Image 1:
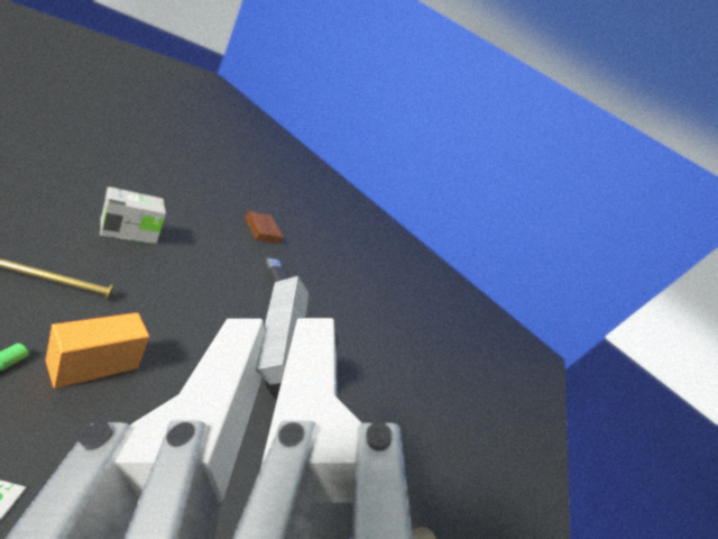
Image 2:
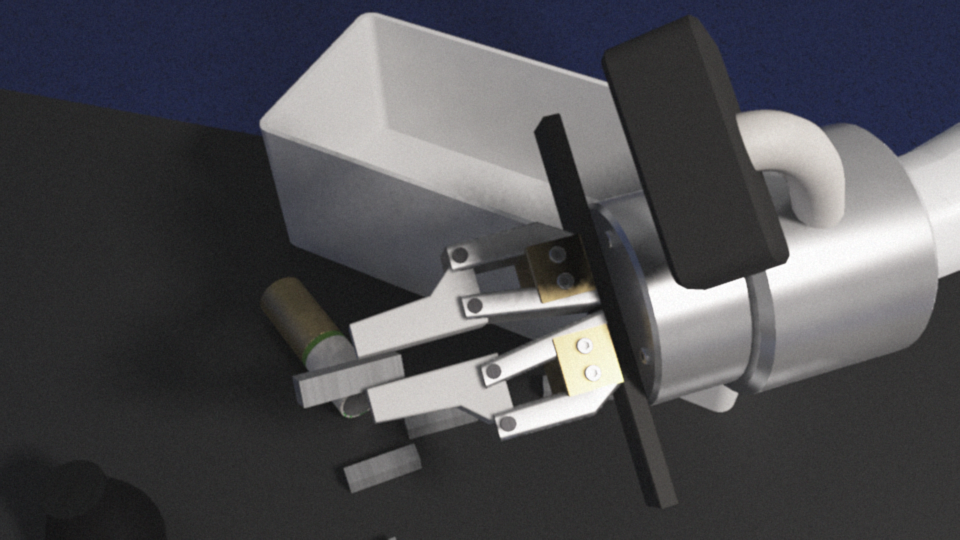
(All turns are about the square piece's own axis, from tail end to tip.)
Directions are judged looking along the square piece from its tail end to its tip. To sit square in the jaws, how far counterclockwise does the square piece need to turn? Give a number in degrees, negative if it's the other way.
-18.9

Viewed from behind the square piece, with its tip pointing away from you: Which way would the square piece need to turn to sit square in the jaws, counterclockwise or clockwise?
Clockwise

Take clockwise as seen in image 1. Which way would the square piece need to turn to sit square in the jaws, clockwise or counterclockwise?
Clockwise

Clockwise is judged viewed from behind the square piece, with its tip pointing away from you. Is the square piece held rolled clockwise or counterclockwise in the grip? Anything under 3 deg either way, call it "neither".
Counterclockwise
